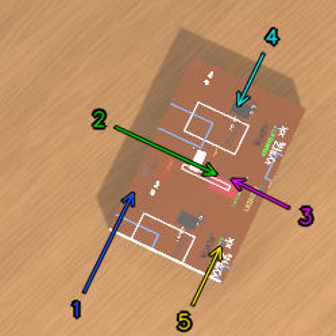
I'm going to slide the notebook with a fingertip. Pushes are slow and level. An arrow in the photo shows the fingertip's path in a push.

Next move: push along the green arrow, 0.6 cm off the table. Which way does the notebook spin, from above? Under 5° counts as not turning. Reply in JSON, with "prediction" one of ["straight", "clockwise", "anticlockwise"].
{"prediction": "straight"}
